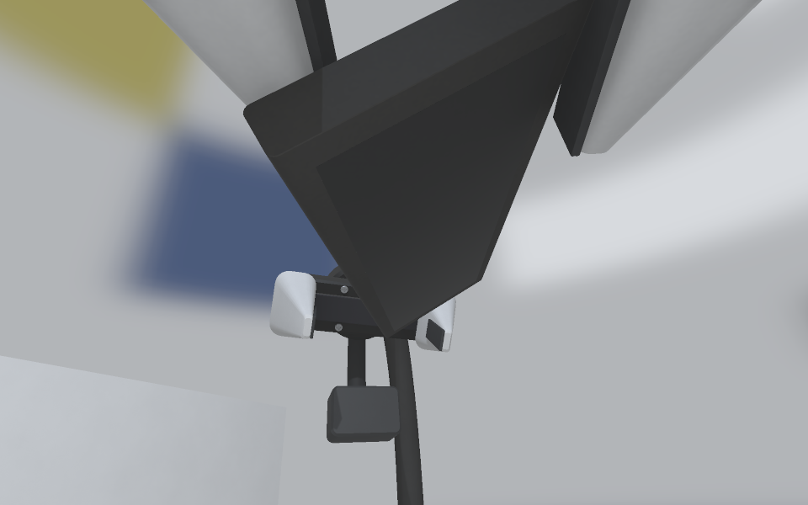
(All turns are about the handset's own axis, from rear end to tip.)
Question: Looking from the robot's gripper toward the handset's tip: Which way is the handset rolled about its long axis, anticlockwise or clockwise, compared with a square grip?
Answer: anticlockwise
